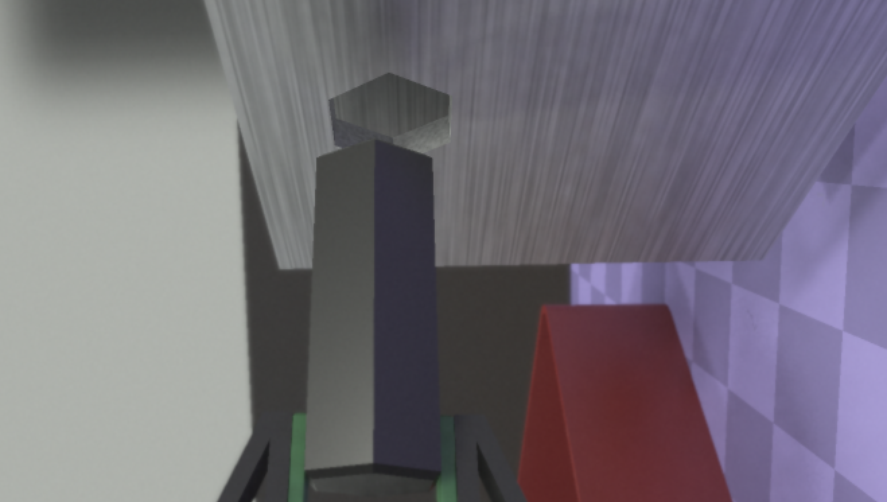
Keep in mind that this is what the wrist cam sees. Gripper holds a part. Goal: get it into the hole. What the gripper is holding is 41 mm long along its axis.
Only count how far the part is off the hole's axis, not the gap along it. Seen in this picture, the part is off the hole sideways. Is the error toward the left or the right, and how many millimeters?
Toward the left, 2.3 mm
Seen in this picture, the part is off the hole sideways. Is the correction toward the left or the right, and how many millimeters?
Toward the right, 2.3 mm
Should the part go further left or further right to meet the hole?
right
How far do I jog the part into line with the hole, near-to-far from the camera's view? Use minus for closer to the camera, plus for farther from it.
+4.1 mm
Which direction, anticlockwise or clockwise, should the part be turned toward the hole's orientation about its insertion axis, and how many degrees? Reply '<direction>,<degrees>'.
anticlockwise,3.0
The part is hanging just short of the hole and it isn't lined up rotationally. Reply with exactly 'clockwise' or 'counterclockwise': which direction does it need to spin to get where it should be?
counterclockwise
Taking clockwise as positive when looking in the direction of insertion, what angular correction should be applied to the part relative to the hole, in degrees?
-3.0°
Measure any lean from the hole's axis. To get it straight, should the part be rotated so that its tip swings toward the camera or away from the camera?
Away from the camera
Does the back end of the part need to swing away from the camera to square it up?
No
